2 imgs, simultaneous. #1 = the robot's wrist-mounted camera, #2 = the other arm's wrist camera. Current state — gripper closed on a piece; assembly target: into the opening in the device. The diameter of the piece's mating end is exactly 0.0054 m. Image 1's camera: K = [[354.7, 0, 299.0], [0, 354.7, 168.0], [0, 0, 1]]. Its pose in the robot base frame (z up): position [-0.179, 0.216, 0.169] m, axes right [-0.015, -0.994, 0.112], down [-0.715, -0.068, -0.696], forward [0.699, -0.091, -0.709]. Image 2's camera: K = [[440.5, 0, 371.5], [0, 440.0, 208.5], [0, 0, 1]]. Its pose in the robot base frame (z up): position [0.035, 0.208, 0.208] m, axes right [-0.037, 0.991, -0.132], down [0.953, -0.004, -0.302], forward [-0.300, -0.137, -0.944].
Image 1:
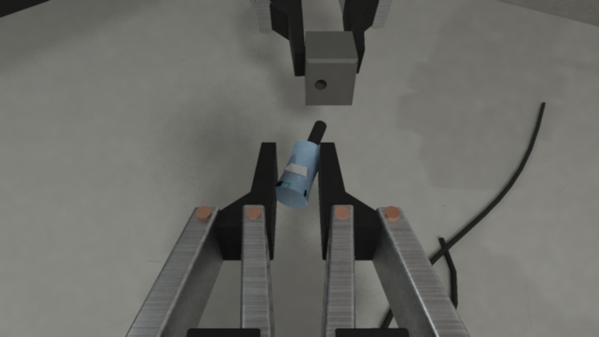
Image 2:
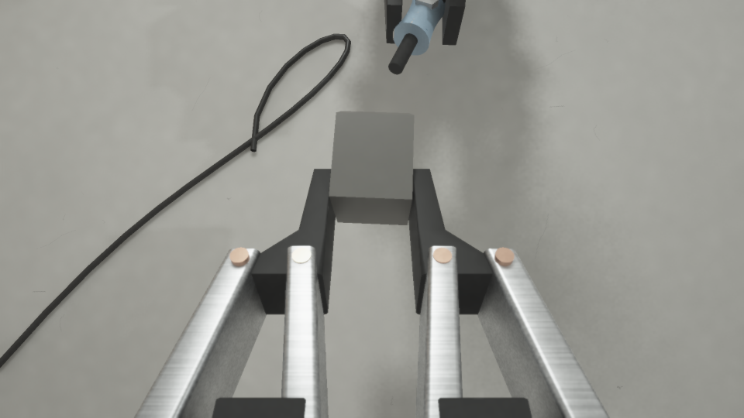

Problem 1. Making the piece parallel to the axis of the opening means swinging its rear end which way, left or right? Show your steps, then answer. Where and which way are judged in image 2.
Leading end at (395, 68)
30 mm back along its center line: (423, 15)
If it were straight, that would be at (397, 1)
The difference has a component of 26.9 px right
At about 2.65 px/mm, that's 26.9 / 2.65 = 10.2 mm
Its rear end leans asin(10.2 / 30) = 20° that way, so its leading end points left
Answer: left

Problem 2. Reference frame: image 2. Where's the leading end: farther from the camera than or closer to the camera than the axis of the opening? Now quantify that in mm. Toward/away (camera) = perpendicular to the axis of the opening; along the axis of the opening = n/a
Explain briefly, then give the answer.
Image 2: leading end at (395, 68), opening at (389, 130)
Image 1: leading end at (320, 124), opening at (320, 85)
Let g be the gap along the axis, d the offset away from image 2's camera, and s the offset to the right in image 2
s ≈ 0.9 mm
In image 2 it looks 21.6 mm out along the axis: 0.88 g - 0.48 d = 21.6
In image 1 it looks 16.6 mm out along the axis: 0.55 g + 0.83 d - 0.09 s = 16.6
Solving: g = 26.1 mm, d = 2.8 mm
Answer: farther, 2.8 mm

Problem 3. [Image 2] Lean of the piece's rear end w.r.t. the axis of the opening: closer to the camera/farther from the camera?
farther

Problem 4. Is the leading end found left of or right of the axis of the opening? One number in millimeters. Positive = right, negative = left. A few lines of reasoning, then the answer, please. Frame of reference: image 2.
Leading end at (395, 68), opening at (389, 130)
Gap along the axis ≈ 26.1 mm
Pushed straight in, it lands at (392, 134)
Its miss has a component of 2.7 px right
Scale that way ≈ 3.02 px/mm
Offset = 2.7 / 3.02 = 0.9 mm
Answer: 0.9
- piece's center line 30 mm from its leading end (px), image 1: (297, 180)
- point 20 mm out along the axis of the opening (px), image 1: (322, 110)
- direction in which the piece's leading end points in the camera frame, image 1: [0.34, -0.78, 0.53]
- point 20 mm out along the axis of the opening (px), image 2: (392, 78)
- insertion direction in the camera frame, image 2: [-0.05, 0.95, -0.32]
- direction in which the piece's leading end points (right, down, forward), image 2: [-0.39, 0.82, -0.42]
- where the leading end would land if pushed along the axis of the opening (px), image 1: (318, 89)

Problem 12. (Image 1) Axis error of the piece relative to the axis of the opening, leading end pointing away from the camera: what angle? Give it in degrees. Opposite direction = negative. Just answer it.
-7

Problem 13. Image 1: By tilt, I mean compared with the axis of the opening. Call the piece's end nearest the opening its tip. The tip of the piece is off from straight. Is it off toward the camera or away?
toward
